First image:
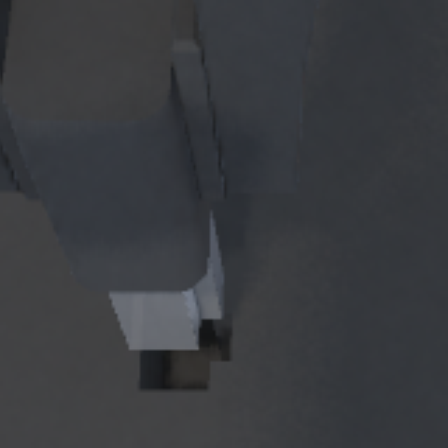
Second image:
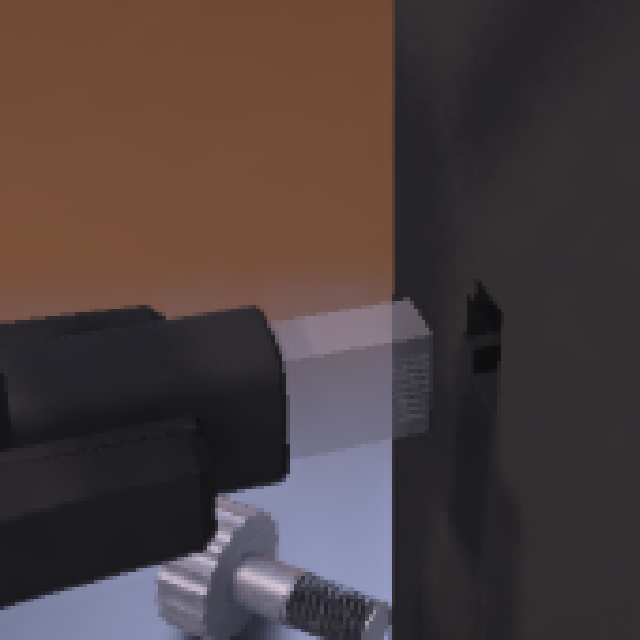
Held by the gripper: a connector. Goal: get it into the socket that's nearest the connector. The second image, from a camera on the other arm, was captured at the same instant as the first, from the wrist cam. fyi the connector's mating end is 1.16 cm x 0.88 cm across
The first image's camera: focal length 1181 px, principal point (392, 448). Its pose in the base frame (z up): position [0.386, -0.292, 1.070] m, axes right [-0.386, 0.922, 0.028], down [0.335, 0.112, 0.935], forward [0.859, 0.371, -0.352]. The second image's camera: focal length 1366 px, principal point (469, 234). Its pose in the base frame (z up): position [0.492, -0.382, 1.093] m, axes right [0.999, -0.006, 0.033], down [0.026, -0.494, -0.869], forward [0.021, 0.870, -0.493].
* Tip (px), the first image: (167, 298)
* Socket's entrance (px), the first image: (176, 337)
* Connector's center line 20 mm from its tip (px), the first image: (135, 185)
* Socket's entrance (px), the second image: (486, 345)
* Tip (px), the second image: (422, 365)
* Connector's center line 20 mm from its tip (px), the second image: (222, 402)
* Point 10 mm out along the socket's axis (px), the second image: (391, 362)
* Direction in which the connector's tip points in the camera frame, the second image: [0.94, -0.15, 0.32]
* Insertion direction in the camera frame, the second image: [0.94, -0.15, 0.32]
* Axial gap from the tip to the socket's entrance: 6.8 mm
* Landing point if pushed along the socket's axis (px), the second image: (486, 353)
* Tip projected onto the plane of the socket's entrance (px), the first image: (176, 329)
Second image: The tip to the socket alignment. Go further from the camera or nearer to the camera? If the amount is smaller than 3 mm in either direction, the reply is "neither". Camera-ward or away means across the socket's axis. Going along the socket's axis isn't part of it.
neither
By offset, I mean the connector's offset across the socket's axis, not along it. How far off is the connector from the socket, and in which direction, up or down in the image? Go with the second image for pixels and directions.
0.7 mm down
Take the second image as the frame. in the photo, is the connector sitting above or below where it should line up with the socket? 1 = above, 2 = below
2
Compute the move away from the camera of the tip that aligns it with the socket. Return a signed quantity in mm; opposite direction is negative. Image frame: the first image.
-0.9
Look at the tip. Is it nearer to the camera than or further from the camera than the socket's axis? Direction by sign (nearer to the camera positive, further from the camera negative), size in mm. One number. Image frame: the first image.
-0.9
